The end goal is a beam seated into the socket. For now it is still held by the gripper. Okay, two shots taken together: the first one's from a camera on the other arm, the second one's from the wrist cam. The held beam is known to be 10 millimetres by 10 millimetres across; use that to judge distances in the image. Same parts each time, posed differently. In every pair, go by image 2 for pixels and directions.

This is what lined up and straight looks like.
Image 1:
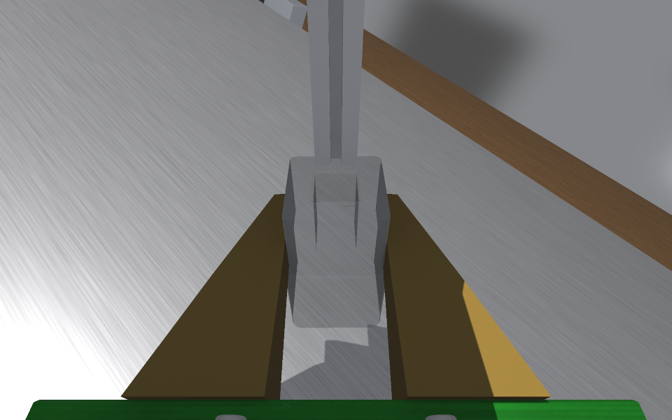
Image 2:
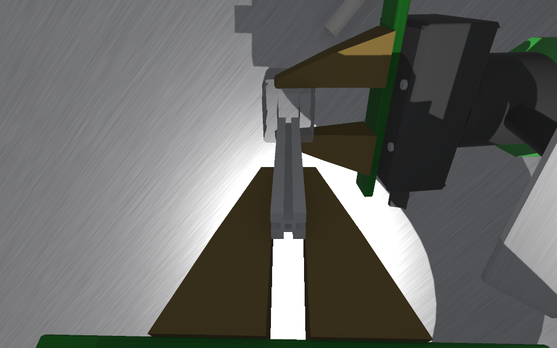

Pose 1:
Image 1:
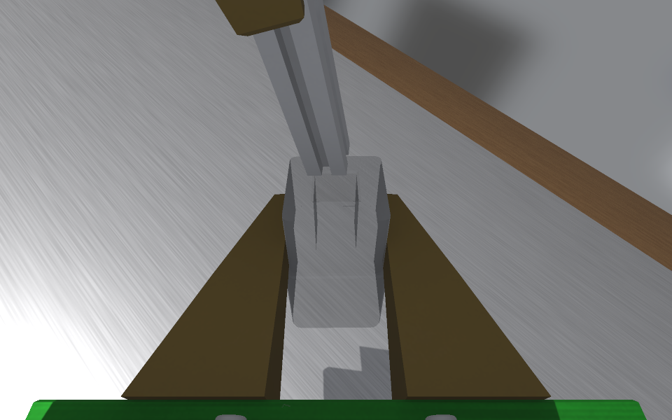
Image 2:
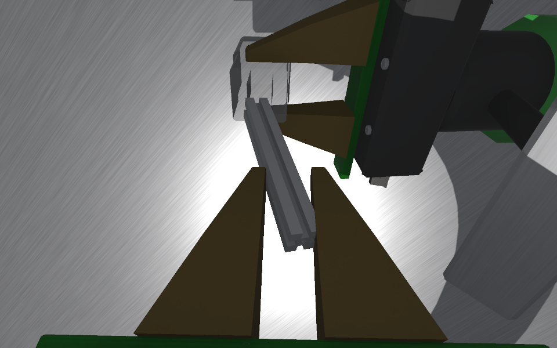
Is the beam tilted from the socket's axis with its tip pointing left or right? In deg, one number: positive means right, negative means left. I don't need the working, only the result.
-18
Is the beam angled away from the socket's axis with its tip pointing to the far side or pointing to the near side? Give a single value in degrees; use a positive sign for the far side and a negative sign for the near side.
-6
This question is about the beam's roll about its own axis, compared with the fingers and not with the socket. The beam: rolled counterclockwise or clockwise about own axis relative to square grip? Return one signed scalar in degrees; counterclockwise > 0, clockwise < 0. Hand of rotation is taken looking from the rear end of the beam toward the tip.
-12
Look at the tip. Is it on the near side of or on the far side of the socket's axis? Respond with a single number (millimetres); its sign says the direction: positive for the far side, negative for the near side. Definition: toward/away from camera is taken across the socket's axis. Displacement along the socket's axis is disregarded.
2.0
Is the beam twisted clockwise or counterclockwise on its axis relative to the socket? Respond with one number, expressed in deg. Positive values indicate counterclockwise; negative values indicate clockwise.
-7

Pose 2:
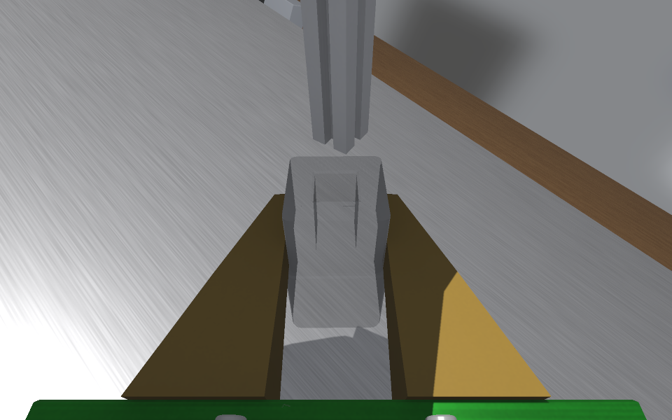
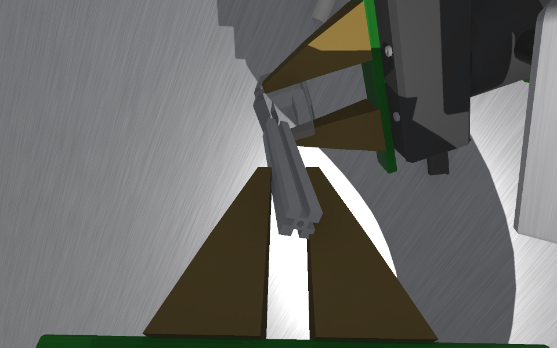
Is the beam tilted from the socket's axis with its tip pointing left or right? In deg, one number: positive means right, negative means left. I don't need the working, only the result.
-8
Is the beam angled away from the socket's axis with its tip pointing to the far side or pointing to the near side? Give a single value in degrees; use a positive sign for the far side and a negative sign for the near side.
2
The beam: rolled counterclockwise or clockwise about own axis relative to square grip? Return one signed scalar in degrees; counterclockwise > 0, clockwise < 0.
-18
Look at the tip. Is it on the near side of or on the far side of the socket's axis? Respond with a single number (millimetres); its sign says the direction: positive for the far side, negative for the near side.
0.4
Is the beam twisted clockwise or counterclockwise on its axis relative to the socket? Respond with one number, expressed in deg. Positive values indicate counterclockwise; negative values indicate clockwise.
-35

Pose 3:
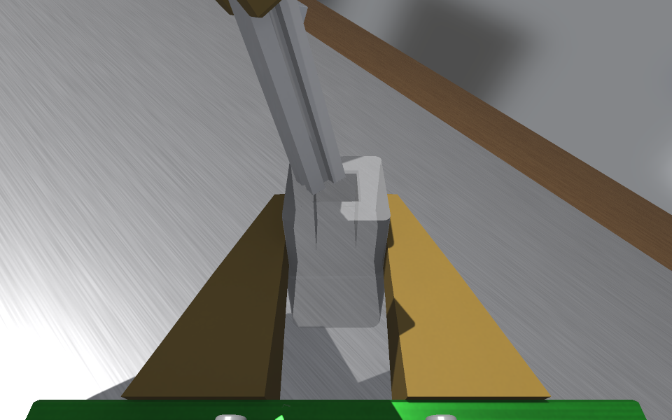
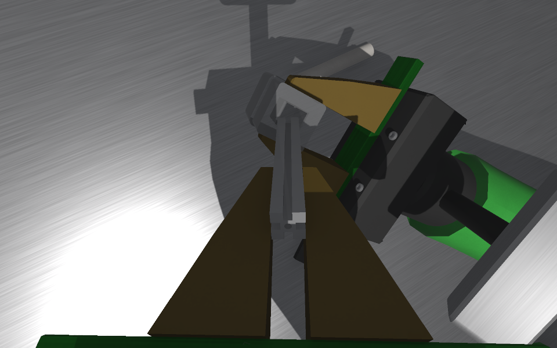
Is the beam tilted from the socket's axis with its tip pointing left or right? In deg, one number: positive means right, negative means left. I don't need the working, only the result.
12
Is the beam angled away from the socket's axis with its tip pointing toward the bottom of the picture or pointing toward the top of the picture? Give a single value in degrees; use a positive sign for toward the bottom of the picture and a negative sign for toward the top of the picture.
-9
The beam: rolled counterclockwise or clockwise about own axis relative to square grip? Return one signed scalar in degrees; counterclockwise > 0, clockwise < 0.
2
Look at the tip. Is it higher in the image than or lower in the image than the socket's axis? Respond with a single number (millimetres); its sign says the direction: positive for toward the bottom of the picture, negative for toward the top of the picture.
3.5
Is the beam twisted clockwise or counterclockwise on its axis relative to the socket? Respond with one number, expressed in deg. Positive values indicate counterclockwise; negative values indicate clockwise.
32

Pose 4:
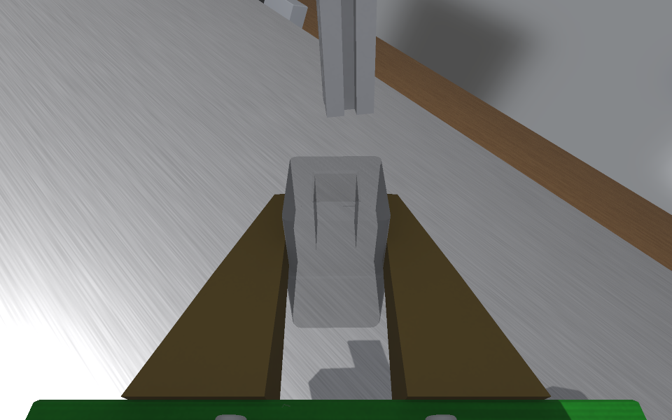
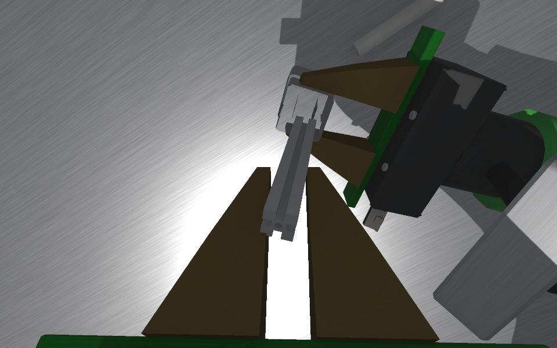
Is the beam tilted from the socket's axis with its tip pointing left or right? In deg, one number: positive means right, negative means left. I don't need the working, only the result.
3
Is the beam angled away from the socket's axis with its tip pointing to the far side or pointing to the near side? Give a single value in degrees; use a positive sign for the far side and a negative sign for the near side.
-2
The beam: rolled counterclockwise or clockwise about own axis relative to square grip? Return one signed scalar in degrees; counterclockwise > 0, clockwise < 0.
-9
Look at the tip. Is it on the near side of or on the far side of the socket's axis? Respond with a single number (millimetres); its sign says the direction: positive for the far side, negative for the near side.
-2.4
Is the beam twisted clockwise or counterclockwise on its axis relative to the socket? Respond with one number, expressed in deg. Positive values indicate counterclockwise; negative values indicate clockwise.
6
